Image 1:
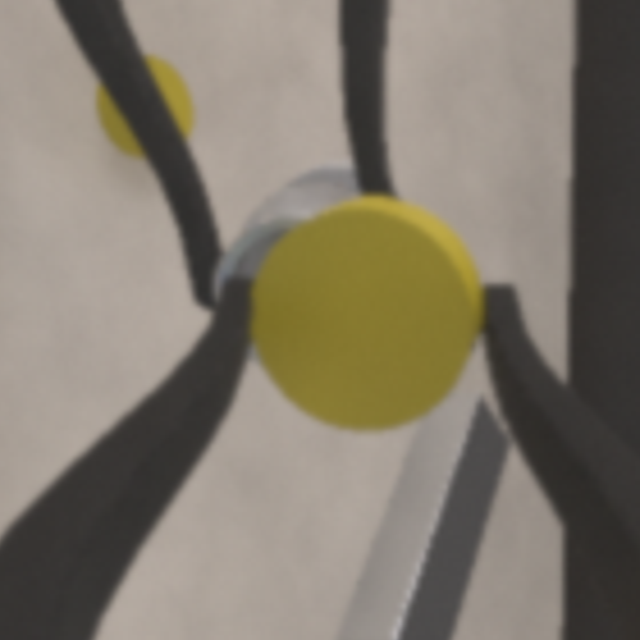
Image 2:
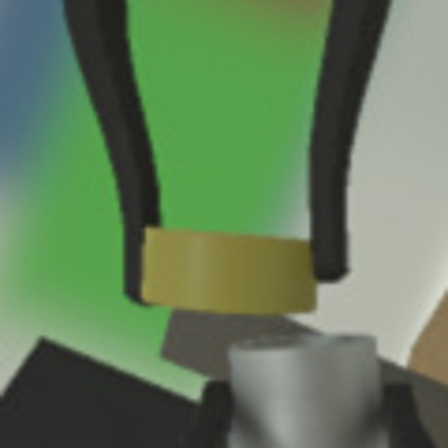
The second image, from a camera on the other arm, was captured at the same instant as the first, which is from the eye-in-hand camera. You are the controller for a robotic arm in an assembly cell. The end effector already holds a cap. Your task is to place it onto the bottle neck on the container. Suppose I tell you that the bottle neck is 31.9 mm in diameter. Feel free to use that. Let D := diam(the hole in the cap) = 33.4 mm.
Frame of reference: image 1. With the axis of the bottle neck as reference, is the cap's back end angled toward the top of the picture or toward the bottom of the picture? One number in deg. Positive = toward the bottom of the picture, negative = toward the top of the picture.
0
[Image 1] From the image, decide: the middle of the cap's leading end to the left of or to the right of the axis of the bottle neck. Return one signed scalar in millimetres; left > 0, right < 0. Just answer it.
-16.1
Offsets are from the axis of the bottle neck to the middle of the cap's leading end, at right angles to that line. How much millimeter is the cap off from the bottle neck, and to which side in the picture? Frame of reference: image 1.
16.1 mm to the right
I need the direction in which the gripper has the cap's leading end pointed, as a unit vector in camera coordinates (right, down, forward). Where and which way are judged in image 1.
[0.22, -0.15, 0.96]
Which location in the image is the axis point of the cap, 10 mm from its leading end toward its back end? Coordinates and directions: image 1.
(366, 314)
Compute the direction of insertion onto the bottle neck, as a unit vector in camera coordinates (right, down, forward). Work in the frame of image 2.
[0.06, 1.00, 0.08]
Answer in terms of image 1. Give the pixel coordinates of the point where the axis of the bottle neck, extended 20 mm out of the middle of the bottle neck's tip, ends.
(279, 321)
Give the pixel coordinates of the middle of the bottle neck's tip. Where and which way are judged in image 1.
(296, 296)
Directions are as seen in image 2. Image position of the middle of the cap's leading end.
(229, 304)
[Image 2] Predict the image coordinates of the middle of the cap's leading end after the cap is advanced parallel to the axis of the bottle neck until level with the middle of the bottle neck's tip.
(232, 342)
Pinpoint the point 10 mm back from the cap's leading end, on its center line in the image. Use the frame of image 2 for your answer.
(232, 258)
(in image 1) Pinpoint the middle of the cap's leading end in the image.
(378, 302)
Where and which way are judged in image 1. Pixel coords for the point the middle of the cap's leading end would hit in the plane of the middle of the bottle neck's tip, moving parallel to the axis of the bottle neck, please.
(381, 291)
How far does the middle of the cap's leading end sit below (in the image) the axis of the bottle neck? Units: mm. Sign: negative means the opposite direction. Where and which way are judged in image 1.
-1.1
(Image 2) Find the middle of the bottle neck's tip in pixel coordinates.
(303, 340)
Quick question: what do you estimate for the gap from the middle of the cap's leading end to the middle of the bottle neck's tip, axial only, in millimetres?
8.6
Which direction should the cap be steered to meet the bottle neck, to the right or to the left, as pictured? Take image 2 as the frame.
It should be steered to the right.
